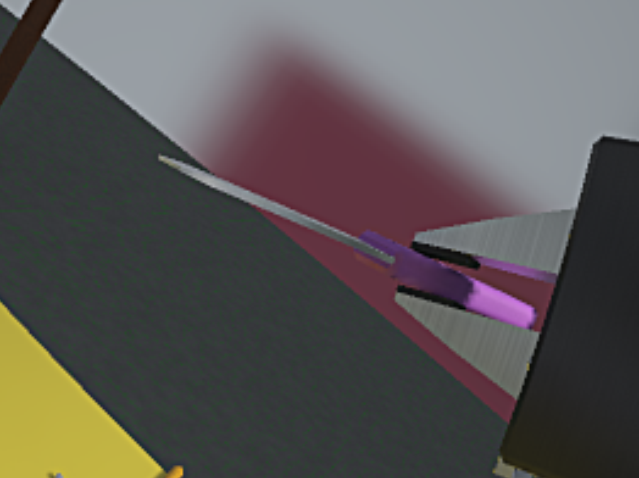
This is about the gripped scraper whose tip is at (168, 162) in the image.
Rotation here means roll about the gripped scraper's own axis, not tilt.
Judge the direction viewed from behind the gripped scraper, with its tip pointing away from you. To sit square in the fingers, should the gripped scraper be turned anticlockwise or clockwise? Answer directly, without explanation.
clockwise
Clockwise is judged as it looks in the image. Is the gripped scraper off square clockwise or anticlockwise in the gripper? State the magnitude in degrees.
clockwise, 10°
